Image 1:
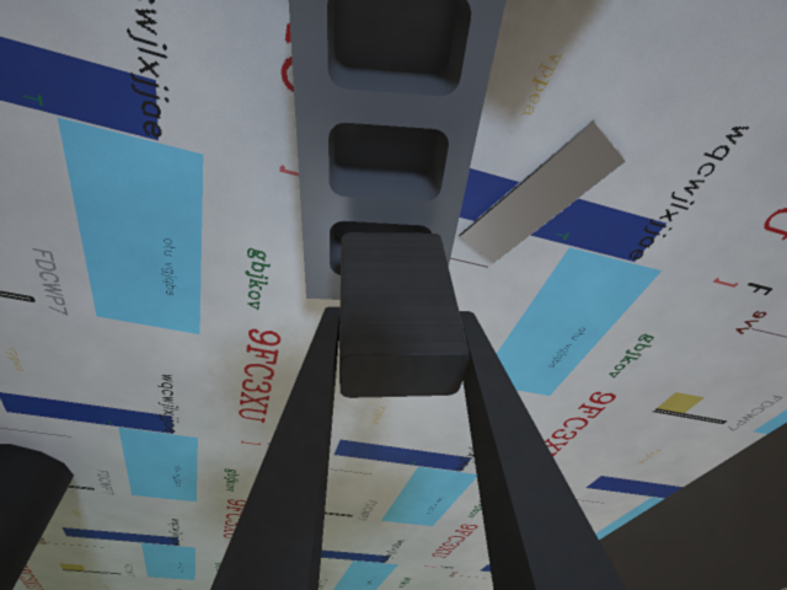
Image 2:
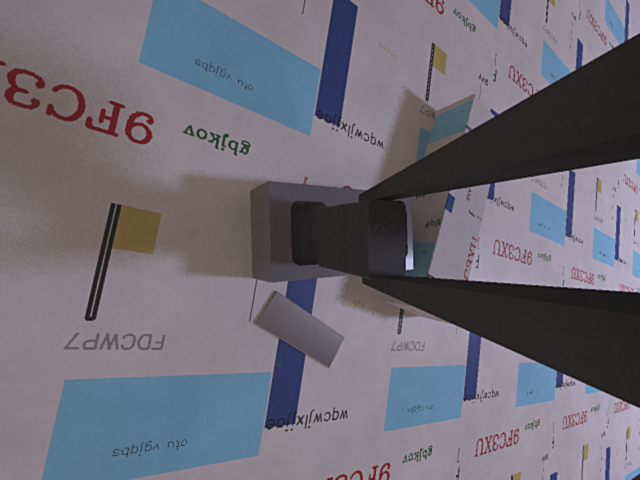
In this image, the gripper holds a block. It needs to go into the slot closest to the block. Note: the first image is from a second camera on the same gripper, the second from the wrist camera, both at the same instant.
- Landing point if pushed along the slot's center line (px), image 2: (321, 238)
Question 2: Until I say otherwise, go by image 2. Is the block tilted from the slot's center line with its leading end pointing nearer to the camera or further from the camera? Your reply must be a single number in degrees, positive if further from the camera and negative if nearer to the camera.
+5
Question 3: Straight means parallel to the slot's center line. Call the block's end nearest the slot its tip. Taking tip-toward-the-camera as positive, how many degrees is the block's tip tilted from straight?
-5 degrees
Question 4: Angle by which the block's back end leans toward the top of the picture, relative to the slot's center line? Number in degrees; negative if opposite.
-3
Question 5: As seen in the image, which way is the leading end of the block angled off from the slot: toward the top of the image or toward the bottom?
top
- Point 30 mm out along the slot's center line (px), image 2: (339, 230)
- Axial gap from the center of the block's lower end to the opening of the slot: 13 mm
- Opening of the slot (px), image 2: (310, 233)
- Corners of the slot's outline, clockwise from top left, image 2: (290, 200), (327, 202), (329, 263), (292, 266)
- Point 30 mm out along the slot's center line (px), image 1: (380, 305)
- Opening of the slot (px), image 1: (380, 251)
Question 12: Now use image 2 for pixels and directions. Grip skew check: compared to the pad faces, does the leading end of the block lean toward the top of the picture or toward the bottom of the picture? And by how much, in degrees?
3° up
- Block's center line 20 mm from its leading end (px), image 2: (352, 237)
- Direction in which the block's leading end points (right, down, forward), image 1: [-0.06, -0.71, 0.70]
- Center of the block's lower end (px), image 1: (390, 256)
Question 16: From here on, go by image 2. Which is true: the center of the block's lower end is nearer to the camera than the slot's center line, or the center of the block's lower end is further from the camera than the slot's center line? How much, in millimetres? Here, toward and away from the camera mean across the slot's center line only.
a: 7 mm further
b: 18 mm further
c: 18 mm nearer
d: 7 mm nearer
a
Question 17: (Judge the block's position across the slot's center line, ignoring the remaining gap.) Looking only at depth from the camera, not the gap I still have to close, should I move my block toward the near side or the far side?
Toward the near side.
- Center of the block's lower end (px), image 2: (333, 237)
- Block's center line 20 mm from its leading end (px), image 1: (394, 298)
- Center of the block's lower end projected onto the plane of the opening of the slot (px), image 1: (389, 235)
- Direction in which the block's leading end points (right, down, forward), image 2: [-0.45, -0.05, 0.89]
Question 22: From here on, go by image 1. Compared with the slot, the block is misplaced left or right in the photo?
Right
